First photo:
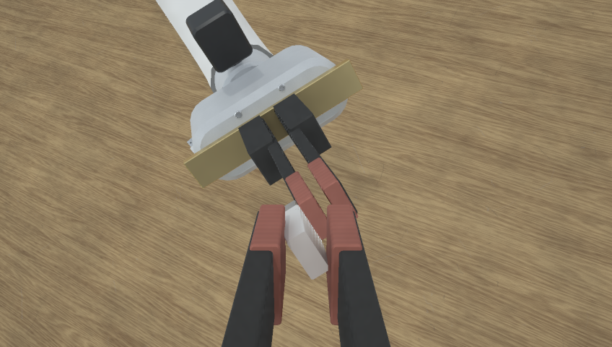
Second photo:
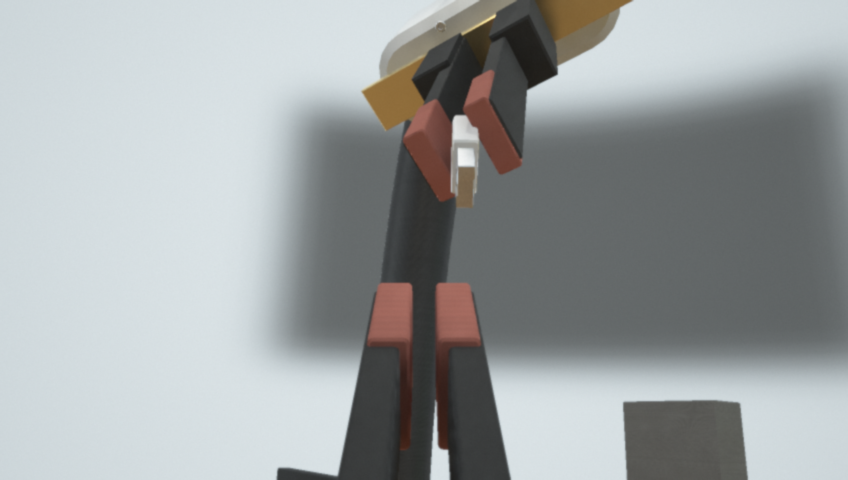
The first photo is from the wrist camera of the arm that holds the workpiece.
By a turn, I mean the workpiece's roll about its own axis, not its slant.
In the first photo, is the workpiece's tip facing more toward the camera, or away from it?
Away
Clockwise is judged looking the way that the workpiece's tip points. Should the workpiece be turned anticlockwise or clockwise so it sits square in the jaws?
Clockwise
